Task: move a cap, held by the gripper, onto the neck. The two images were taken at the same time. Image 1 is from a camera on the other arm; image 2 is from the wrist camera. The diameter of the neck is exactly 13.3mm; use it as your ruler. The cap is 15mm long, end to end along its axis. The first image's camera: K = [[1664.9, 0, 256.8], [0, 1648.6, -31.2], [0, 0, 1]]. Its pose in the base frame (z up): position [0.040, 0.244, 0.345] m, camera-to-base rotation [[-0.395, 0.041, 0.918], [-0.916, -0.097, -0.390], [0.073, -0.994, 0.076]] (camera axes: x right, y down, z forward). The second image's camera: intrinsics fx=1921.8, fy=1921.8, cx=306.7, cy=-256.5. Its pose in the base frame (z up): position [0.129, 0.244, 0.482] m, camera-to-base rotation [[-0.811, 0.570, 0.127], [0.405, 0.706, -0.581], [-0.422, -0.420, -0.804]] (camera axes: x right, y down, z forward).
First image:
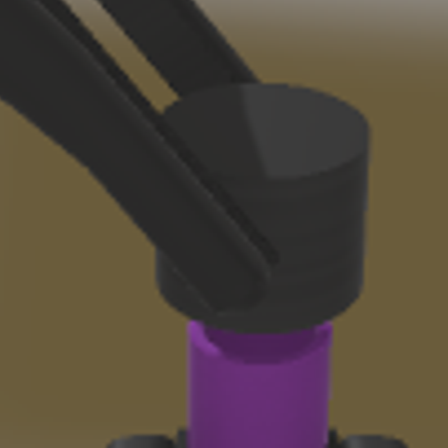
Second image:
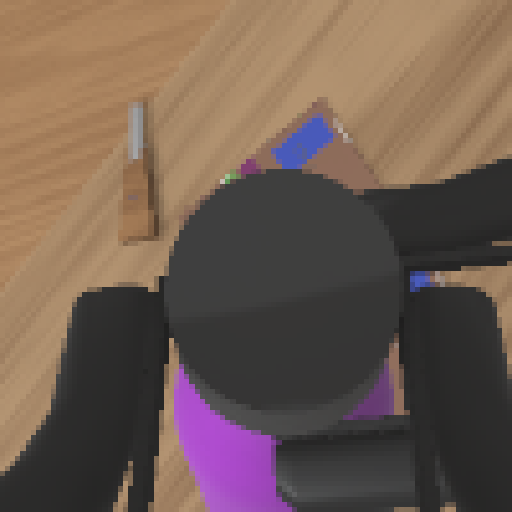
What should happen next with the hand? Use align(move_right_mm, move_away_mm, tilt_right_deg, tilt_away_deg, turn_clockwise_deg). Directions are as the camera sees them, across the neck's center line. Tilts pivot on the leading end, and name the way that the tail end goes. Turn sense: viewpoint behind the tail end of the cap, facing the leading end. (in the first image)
align(0.2, 0.0, 0, 0, 0)
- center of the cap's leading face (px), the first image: (259, 278)
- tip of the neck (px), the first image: (260, 325)
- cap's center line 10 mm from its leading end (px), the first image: (261, 182)
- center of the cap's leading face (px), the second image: (283, 321)
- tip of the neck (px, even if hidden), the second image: (283, 328)
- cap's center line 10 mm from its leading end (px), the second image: (283, 300)
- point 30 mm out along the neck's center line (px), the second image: (283, 260)
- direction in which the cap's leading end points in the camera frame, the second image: [-0.01, 0.44, 0.90]
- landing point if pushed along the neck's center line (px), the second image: (283, 331)
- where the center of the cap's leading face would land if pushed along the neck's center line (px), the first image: (258, 325)
